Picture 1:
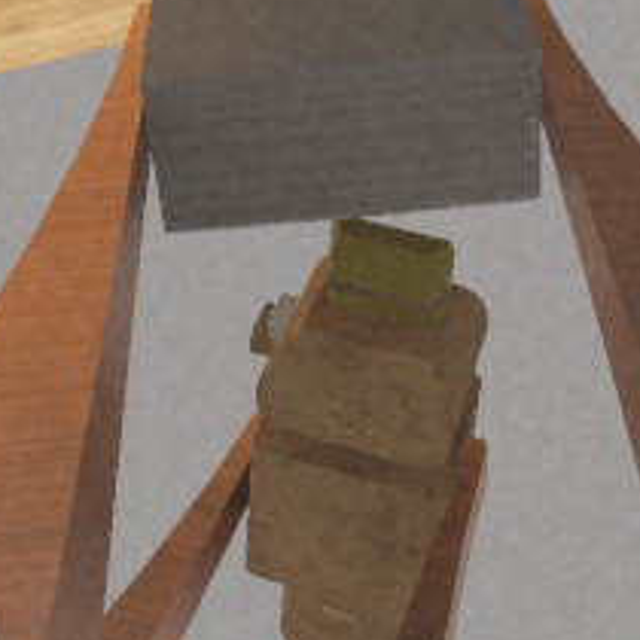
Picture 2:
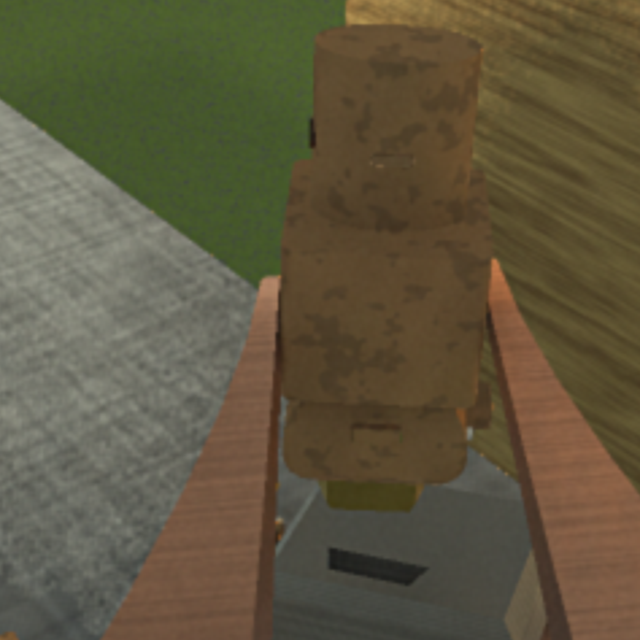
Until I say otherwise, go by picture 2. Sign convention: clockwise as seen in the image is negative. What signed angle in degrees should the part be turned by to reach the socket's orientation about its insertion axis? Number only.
-20
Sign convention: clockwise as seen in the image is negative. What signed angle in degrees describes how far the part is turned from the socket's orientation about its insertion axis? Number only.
20
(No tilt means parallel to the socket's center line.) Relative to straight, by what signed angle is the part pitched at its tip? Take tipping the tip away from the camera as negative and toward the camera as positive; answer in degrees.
-5°
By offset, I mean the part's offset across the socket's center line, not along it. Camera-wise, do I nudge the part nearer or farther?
nearer
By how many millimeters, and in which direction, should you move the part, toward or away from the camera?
3 mm toward the camera
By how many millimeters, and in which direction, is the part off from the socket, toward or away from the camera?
3 mm away from the camera
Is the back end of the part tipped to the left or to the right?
right
